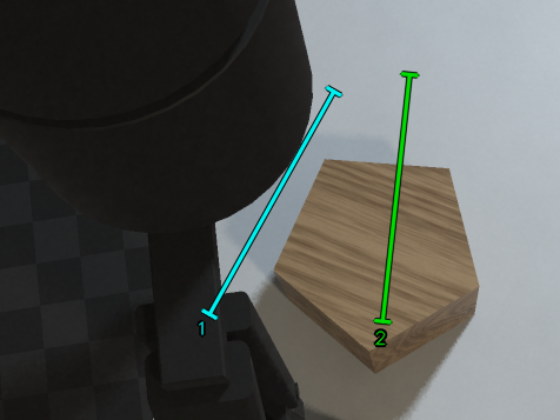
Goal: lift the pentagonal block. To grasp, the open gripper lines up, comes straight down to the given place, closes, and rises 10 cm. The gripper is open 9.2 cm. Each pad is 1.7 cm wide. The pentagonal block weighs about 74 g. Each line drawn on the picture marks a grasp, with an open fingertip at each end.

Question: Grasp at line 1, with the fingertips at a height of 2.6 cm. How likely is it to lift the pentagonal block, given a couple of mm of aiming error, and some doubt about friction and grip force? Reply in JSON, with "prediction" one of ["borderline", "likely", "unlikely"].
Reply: {"prediction": "unlikely"}
